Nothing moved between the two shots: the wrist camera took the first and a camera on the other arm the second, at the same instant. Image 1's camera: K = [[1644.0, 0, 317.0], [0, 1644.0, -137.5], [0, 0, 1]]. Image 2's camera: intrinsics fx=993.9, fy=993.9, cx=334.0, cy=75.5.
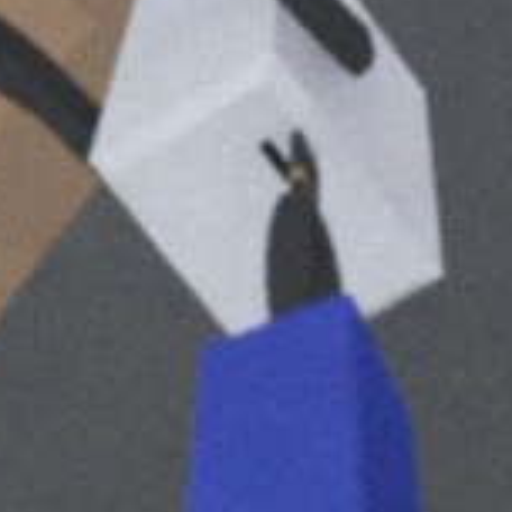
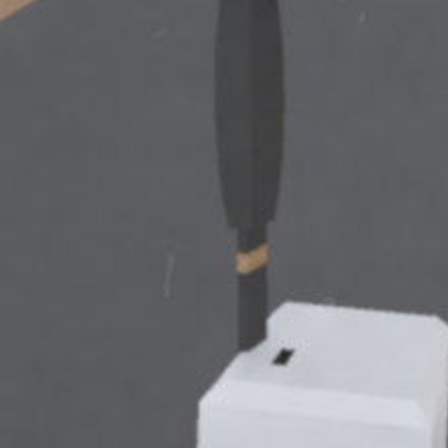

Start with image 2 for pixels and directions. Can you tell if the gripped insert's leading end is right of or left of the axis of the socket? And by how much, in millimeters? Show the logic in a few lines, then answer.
Tip at (253,345), socket at (283,357)
Gap along the axis ≈ 0.8 mm
Pushed straight in, it lands at (253,353)
Its miss has a component of 30.5 px left
Scale that way ≈ 10.6 px/mm
Offset = 30.5 / 10.6 = 2.9 mm
=> left, 2.9 mm

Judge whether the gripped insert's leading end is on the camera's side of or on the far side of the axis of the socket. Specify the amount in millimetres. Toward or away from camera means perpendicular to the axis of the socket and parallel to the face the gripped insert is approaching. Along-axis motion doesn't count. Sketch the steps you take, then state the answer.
Image 2: tip at (253,345), socket at (283,357)
Image 1: tip at (304,149), socket at (277,160)
Let g be the gap along the axis, d the offset away from image 2's camera, and s the offset to the right in image 2
s ≈ -2.9 mm
In image 2 it looks 1.0 mm out along the axis: 0.94 g + 0.33 d + 0.01 s = 1.0
In image 1 it looks 2.3 mm across the axis (right is positive): 0.78 d - 0.62 s = 2.3
Solving: g = 0.9 mm, d = 0.6 mm
=> far side, 0.6 mm
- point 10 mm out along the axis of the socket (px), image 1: (273,220)
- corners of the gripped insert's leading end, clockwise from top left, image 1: (290,131), (300,127), (319,167), (308,171)
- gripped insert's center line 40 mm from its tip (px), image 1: (307,424)
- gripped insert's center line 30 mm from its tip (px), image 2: (249,28)
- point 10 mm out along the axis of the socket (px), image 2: (288,252)
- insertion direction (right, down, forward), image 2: [-0.05, 1.00, 0.06]
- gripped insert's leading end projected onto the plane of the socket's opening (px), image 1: (305,144)

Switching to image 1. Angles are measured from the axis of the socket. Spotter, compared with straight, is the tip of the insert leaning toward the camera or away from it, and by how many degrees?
Away from the camera, 3°

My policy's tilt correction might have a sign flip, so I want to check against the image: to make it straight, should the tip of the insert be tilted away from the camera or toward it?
The tip should be tilted toward the camera.
